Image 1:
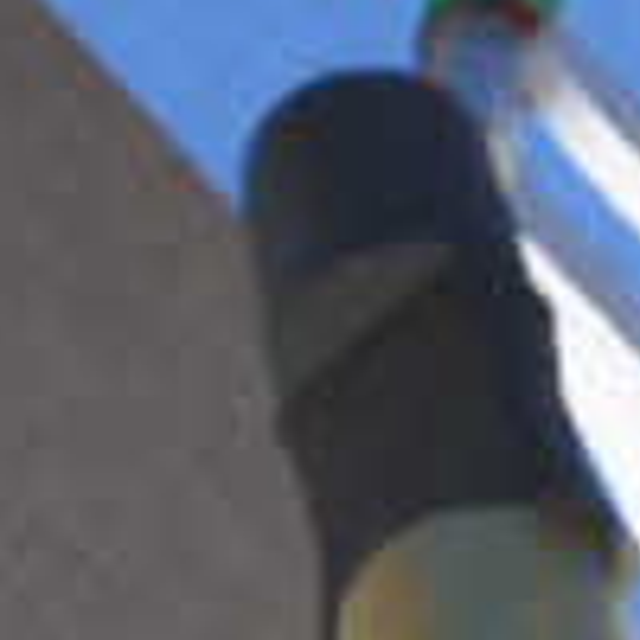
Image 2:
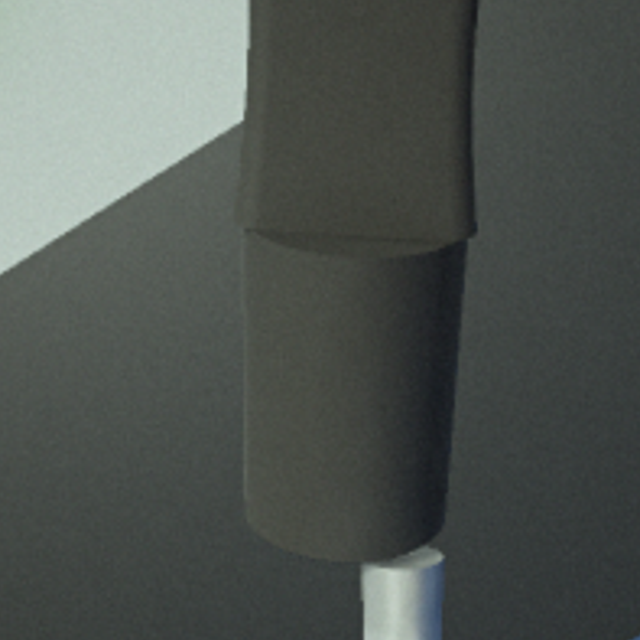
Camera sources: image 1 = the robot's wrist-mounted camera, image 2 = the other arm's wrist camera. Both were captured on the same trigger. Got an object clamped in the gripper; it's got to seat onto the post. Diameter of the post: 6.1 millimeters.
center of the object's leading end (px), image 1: [367, 183]
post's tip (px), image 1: [464, 168]
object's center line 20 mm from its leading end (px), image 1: [408, 343]
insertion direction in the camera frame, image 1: [0.00, -0.47, 0.88]
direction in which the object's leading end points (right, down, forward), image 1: [-0.18, -0.58, 0.80]
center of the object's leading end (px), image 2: [345, 512]
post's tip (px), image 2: [402, 556]
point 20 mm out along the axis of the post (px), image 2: [402, 284]
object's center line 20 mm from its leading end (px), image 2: [354, 259]
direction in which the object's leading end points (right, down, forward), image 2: [-0.05, 0.79, 0.60]
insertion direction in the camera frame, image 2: [0.00, 0.91, 0.41]
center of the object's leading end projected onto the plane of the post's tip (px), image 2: [345, 542]
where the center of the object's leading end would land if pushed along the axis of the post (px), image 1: [370, 171]
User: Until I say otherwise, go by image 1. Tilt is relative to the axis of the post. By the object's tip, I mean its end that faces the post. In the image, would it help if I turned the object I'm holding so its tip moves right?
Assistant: Yes
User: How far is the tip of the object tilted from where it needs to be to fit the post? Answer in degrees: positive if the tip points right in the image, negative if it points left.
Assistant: -12.3°
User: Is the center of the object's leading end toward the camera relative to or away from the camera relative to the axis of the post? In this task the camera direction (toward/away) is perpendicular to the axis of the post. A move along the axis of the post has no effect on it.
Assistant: away
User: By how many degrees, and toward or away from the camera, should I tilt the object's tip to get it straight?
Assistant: 5.1 degrees, away from the camera.
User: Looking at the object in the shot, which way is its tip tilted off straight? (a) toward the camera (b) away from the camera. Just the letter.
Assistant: a
